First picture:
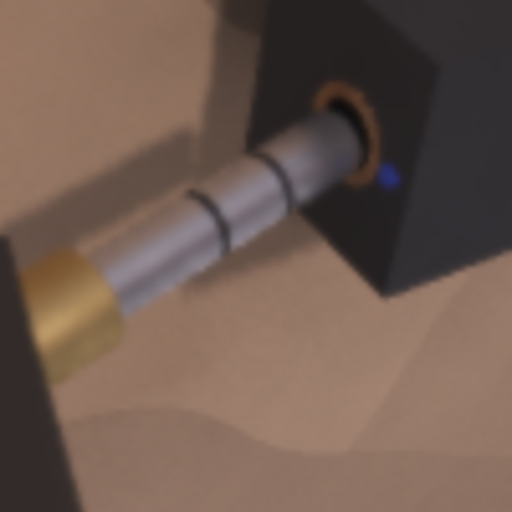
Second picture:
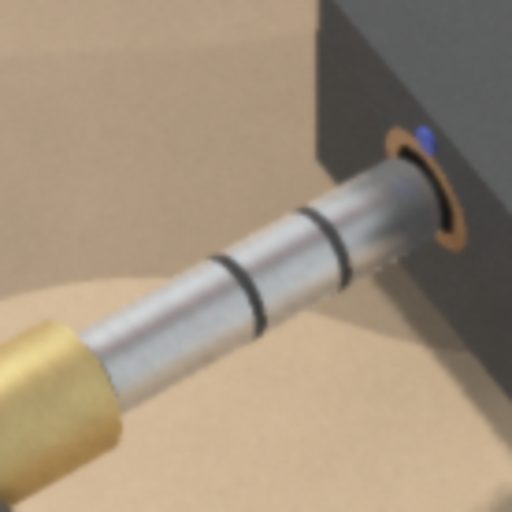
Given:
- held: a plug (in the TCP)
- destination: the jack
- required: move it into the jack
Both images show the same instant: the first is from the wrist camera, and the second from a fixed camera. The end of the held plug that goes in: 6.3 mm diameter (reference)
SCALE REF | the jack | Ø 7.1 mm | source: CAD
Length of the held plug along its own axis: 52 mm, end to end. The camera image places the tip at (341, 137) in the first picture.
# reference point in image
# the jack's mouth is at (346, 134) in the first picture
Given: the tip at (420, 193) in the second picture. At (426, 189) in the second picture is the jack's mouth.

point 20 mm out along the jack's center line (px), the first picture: (155, 200)
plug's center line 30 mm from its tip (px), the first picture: (86, 298)
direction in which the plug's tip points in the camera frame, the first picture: [0.79, -0.49, 0.38]
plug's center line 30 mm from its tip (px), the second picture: (77, 385)
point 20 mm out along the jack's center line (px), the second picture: (186, 328)
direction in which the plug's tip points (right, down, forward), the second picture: [0.76, -0.41, 0.51]
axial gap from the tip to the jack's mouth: 0.6 mm
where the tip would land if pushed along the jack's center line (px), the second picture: (427, 189)
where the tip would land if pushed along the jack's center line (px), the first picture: (346, 135)
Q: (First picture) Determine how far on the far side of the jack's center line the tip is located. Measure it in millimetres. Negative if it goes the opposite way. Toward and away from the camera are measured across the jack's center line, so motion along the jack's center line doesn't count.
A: 0.0
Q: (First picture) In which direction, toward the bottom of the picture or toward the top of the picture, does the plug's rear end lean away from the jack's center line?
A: down
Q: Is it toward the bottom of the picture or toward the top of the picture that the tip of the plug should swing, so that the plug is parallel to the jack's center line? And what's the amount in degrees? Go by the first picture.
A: down, 11°
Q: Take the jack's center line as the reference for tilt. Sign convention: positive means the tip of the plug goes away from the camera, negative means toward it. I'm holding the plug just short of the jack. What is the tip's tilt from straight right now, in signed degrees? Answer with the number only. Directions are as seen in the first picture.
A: 4
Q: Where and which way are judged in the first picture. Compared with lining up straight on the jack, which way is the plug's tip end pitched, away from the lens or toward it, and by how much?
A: Away from the lens, 4°
